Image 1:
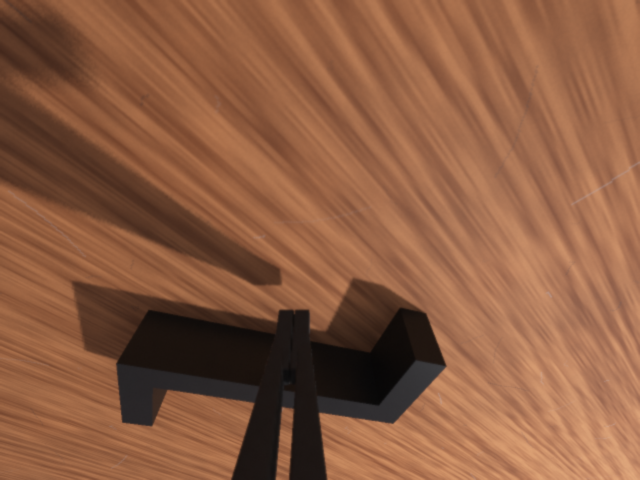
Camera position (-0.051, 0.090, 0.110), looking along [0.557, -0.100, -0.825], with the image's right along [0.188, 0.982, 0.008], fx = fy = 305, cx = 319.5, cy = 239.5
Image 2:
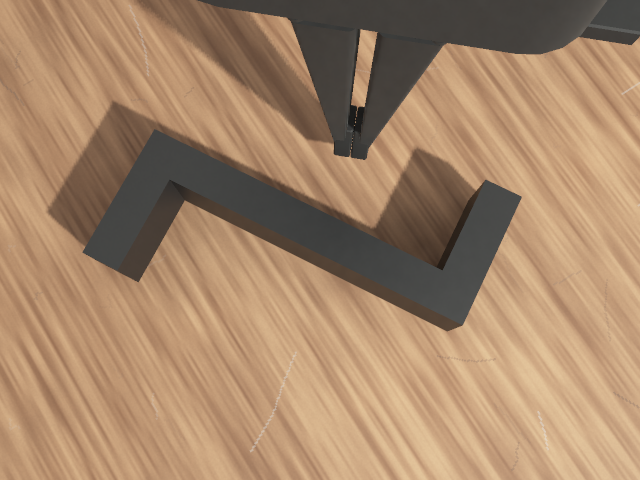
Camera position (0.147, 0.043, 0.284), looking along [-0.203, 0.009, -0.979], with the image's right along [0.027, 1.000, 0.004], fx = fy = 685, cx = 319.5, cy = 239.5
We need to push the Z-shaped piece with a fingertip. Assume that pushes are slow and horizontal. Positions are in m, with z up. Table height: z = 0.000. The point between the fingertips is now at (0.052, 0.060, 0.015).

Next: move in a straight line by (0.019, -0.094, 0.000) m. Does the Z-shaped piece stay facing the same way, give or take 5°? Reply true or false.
false

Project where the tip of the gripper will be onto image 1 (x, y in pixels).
(127, 365)

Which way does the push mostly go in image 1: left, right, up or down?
left

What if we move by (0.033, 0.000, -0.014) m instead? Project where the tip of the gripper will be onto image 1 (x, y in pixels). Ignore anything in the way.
(310, 337)

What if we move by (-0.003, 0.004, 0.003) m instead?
(301, 316)

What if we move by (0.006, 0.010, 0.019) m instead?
(319, 358)
